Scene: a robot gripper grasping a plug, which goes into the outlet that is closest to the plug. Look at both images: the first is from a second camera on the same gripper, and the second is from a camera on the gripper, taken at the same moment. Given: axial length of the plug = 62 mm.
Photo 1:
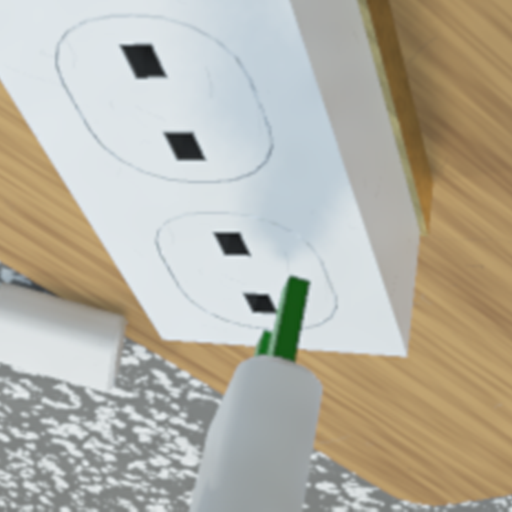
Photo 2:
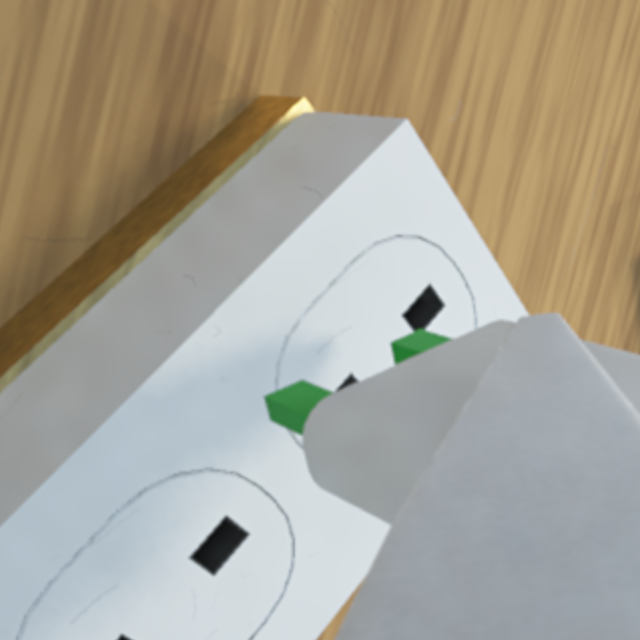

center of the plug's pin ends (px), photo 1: [282, 312]
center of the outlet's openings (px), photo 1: [246, 274]
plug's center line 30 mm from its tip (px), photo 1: [247, 481]
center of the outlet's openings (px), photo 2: [385, 354]
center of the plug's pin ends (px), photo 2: [348, 371]
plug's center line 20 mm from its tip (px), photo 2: [433, 402]
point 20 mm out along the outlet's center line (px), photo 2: [460, 380]
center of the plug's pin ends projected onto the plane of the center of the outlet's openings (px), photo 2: [296, 352]
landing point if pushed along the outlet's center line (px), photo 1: [296, 245]
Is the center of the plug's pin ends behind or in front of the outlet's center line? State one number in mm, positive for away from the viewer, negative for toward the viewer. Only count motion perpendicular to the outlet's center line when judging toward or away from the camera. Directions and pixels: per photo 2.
-17.0
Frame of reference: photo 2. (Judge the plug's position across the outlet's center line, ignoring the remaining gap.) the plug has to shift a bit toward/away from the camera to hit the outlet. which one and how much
away, 17.0 mm
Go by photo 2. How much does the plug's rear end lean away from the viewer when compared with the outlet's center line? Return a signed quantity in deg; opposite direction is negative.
0.0
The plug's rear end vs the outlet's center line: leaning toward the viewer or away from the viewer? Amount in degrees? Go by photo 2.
0.0°
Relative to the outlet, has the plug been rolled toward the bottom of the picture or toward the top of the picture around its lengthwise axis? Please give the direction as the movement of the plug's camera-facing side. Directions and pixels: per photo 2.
up
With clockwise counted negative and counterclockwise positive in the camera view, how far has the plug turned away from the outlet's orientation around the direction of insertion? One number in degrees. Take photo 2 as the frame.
-27.3°
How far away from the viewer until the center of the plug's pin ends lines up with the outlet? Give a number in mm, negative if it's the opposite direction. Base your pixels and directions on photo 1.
15.5
